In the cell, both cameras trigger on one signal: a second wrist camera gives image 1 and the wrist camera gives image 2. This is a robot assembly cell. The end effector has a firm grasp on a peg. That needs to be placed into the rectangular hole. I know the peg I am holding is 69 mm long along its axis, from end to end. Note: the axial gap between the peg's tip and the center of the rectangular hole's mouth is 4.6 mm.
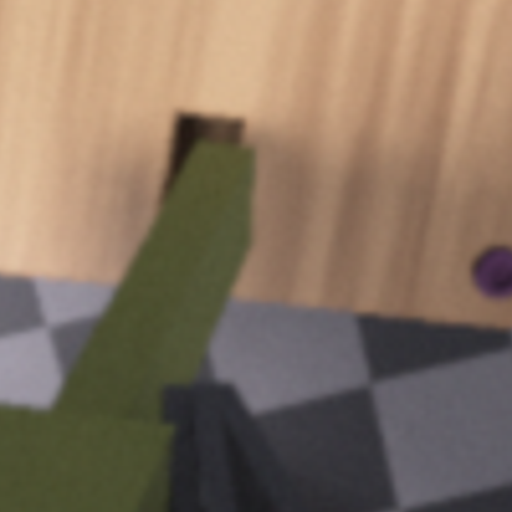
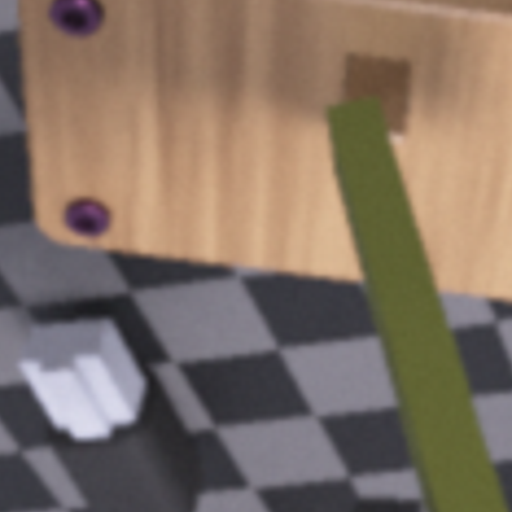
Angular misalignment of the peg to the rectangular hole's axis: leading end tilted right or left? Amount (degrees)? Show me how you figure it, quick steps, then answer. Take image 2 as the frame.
Leading end at [354, 133]
30 mm back along its center line: [434, 406]
If it were straight, that would be at [306, 412]
The difference has a component of 125.2 px right
At about 13.15 px/mm, that's 125.2 / 13.15 = 9.5 mm
Its back end leans asin(9.5 / 30) = 18° that way, so its leading end points left
So: Left, 18°
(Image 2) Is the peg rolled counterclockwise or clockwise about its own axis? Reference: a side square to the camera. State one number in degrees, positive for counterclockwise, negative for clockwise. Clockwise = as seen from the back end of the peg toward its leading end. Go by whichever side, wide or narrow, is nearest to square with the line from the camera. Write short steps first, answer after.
Across its leading end, its midline runs from [328, 139] to [380, 128]
Square to the camera, that would run from [329, 141] to [380, 126]
So it's rolled about 7° clockwise
So: -7
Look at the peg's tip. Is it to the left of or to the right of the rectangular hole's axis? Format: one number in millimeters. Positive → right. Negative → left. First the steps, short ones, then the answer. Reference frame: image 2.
Leading end at [354, 133], rectangular hole at [375, 98]
Gap along the axis ≈ 4.6 mm
Pushed straight in, it lands at [361, 98]
Its miss has a component of 13.7 px left
Scale that way ≈ 11.06 px/mm
Offset = 13.7 / 11.06 = 1.2 mm
So: -1.2
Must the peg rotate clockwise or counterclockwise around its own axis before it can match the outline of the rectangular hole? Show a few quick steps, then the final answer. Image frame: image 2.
Across its leading end, its midline runs from [328, 139] to [380, 128]
Matched to the rectangular hole, that would run from [328, 136] to [380, 131]
So it's rolled about 8° counterclockwise
So: Clockwise
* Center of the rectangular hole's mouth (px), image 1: [203, 169]
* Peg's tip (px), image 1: [225, 192]
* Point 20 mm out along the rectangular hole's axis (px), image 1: [237, 279]
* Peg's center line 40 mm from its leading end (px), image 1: [107, 432]
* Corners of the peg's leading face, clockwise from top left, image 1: [198, 141], [255, 146], [253, 243], [196, 236]
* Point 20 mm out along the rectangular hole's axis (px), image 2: [347, 266]
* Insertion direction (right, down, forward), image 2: [0.04, -0.67, 0.74]
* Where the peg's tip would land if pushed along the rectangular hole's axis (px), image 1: [218, 169]
